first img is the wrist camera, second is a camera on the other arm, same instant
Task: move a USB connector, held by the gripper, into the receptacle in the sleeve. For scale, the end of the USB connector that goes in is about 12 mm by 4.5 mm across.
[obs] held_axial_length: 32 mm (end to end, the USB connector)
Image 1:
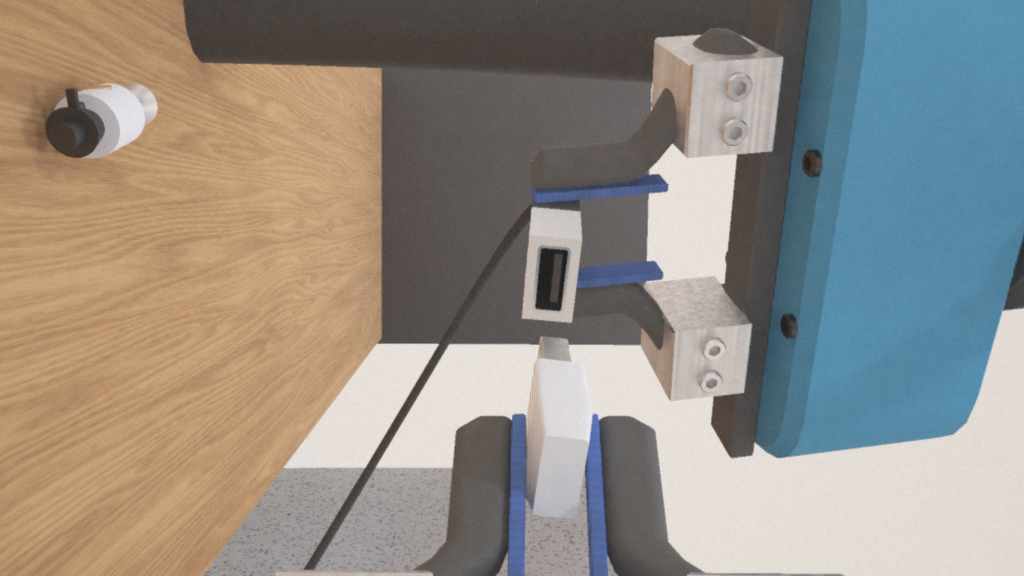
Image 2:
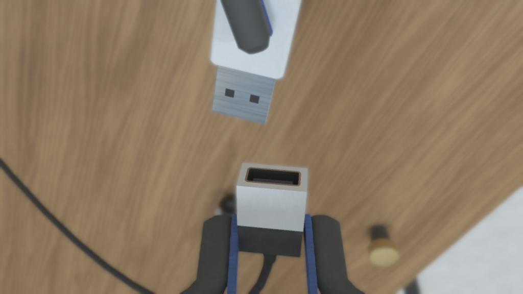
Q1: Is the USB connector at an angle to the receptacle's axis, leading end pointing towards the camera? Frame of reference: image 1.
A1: No
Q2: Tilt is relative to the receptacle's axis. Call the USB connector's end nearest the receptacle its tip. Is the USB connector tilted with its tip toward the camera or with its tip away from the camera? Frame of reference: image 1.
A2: It's tilted 9° with its tip away from the camera.
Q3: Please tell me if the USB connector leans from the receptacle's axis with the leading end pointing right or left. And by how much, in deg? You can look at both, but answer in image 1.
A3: 3° left
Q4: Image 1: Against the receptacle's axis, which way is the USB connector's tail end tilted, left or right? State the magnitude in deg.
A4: 3° right
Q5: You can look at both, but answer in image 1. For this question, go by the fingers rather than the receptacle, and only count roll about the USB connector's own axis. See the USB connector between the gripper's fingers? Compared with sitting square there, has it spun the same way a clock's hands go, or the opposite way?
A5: It has spun the same way as a clock's hands, by 8°.
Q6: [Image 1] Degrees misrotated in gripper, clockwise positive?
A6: +8°
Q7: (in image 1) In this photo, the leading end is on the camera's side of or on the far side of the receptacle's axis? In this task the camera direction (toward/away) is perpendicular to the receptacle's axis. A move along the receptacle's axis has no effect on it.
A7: Far side
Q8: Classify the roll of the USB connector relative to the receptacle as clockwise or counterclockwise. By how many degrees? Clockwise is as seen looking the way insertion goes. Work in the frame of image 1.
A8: 3° clockwise
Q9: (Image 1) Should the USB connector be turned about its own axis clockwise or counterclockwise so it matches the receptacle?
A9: Counterclockwise
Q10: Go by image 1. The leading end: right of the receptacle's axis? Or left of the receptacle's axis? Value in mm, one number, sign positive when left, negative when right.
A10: 0.1
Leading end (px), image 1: (549, 371)
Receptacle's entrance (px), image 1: (551, 280)
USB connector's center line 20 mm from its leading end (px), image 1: (555, 430)
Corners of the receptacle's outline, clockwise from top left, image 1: (540, 247), (568, 249), (561, 311), (534, 309)
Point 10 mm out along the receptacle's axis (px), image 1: (550, 307)
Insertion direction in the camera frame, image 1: [0.04, -0.44, 0.89]
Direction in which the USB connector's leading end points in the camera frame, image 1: [-0.01, -0.30, 0.95]
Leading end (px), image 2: (240, 113)
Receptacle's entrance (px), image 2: (273, 176)
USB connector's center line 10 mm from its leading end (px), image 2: (247, 72)
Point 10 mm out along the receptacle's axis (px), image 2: (274, 142)
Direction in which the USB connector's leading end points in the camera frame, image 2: [-0.18, 0.79, 0.59]
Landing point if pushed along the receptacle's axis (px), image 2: (241, 175)
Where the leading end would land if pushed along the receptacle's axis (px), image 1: (550, 318)
